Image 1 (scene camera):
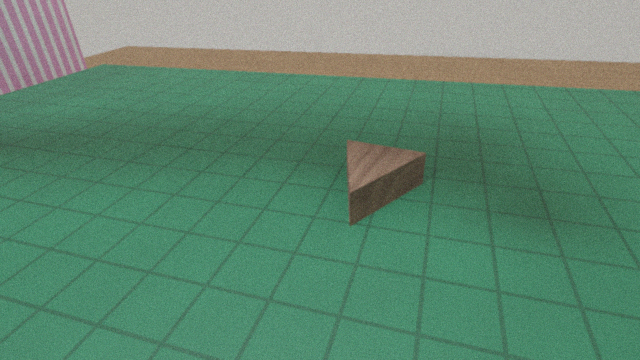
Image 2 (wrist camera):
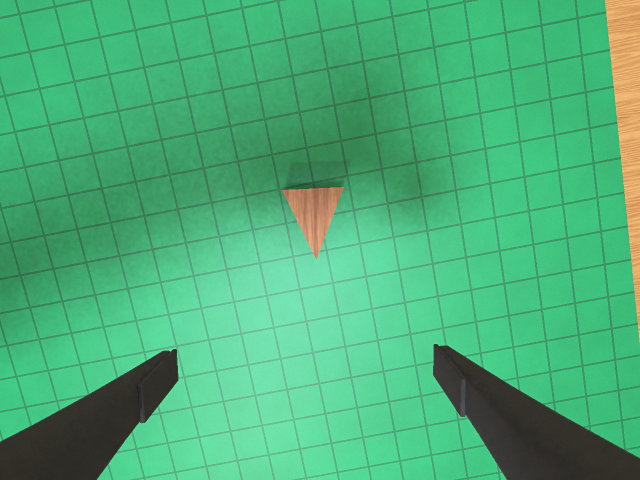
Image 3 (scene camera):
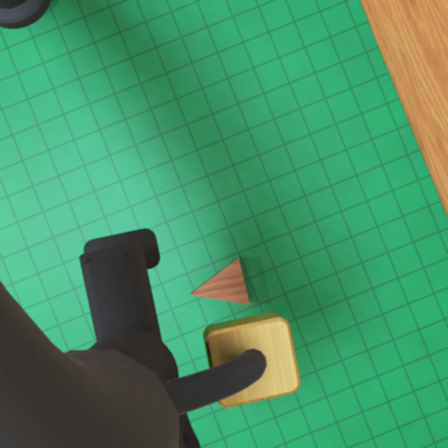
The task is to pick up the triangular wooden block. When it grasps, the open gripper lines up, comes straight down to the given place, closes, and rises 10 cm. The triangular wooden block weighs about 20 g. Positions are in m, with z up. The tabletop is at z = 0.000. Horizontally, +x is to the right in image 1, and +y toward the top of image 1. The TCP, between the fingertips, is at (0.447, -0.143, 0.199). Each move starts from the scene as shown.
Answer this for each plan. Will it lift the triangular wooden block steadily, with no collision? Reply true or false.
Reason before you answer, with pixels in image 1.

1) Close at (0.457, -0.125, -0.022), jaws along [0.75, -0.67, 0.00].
Open fingertips: (300, 215) and (422, 278)
Their height above the table: -0.022 m
Way in: a finger hits the table at (291, 191).
Answer: false

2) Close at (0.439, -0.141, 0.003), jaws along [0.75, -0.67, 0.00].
Open fingertips: (268, 197) and (397, 264)
Their height above the table: 0.003 m
Way in: clear.
Between the pads: nothing. They close 0.005 m to the side of it.
Answer: false
